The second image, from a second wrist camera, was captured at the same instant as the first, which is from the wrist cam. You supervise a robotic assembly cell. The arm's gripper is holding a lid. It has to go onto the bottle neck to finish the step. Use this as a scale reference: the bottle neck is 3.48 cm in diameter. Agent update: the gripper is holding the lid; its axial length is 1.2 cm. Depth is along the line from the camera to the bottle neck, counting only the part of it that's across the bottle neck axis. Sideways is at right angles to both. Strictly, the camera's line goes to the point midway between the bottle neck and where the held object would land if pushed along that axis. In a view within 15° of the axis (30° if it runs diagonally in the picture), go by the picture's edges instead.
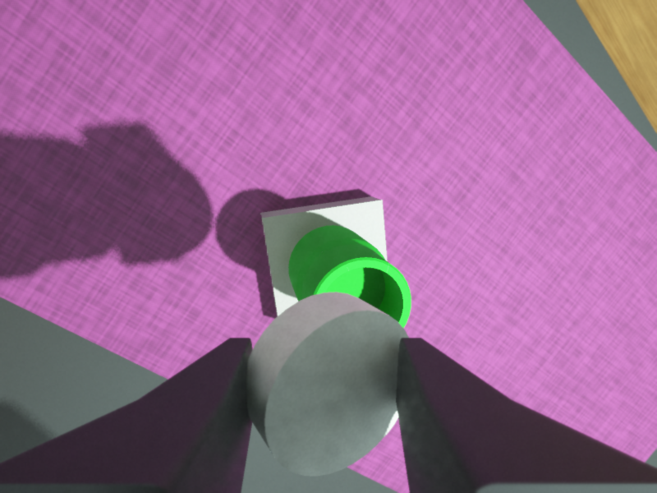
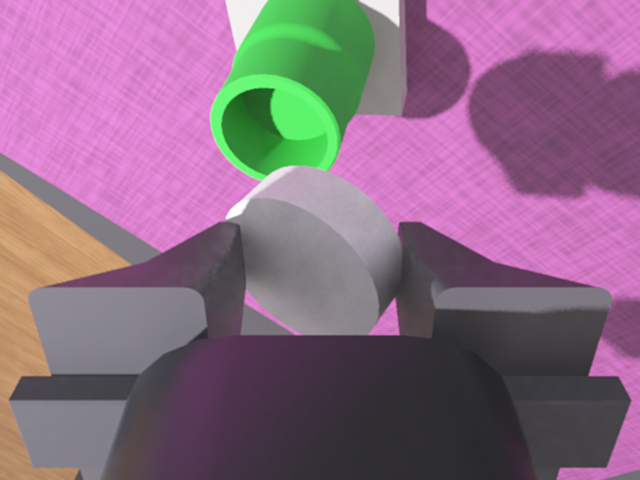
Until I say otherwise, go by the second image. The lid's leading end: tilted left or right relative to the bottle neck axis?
right

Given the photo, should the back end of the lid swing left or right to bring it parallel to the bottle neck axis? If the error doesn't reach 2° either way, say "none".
right
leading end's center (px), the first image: (318, 367)
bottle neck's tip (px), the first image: (362, 308)
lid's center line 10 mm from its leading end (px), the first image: (341, 389)
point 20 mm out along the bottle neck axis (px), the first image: (382, 335)
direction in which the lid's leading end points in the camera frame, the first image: [-0.52, -0.23, 0.82]
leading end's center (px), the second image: (327, 240)
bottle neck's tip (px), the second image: (274, 135)
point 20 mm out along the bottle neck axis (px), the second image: (252, 184)
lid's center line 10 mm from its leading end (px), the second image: (303, 268)
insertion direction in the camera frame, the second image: [0.21, -0.70, 0.69]
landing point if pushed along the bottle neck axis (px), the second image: (354, 147)
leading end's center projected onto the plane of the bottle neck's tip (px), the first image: (299, 312)
